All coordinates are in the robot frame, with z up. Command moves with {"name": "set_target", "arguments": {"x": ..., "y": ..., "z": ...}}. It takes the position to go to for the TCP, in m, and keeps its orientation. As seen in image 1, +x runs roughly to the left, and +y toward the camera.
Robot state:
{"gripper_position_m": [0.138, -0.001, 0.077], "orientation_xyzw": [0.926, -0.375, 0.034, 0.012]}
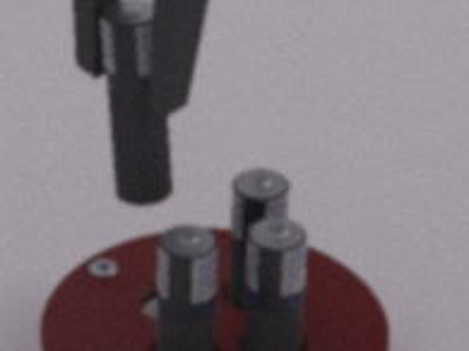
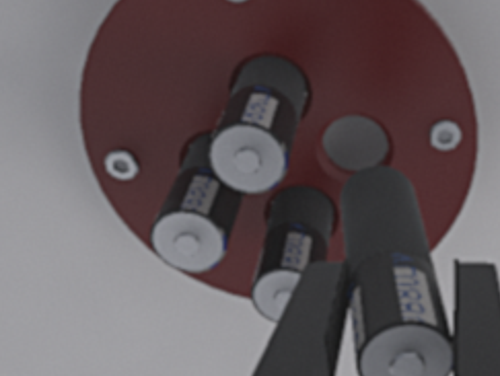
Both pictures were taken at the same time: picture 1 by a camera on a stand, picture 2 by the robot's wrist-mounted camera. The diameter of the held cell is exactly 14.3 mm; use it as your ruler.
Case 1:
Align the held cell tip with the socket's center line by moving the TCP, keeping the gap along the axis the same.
{"name": "set_target", "arguments": {"x": 0.131, "y": 0.000, "z": 0.077}}
